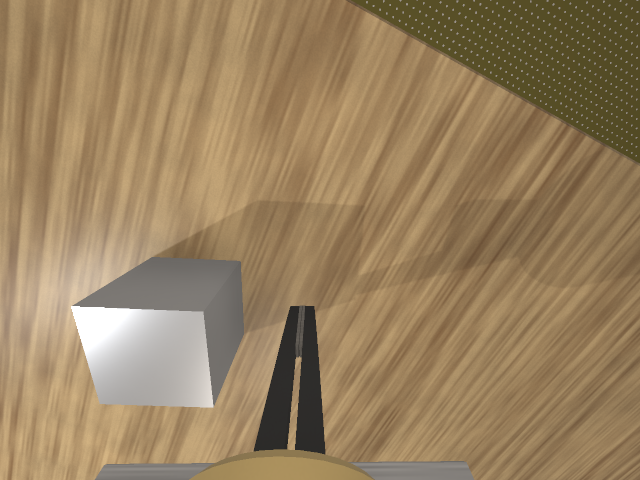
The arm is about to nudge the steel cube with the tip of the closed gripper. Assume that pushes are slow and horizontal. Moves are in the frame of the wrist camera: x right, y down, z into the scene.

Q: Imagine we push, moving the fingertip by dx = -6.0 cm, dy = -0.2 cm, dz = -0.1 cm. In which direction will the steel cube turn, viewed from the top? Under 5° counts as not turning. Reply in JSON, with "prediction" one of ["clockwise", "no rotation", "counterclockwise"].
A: {"prediction": "no rotation"}
